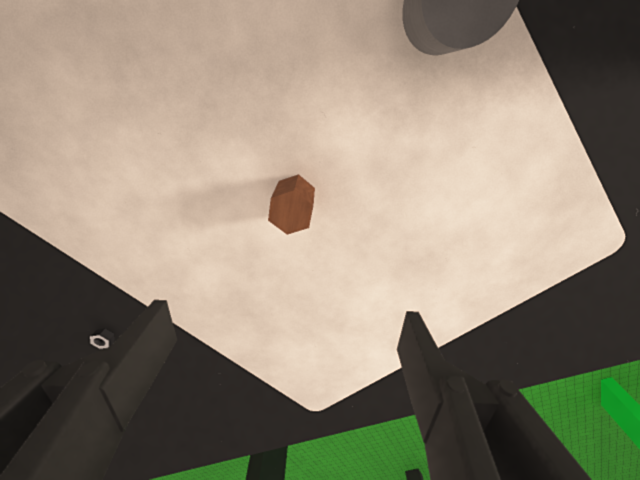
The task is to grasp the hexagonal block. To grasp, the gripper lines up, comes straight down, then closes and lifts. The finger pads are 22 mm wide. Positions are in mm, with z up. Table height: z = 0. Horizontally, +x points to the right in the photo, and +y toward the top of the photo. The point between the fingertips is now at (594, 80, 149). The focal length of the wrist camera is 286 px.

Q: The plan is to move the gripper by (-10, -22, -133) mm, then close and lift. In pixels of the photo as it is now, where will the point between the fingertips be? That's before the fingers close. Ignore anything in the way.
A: (294, 229)

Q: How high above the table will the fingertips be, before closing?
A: 15 mm

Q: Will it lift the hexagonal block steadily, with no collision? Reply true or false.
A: false
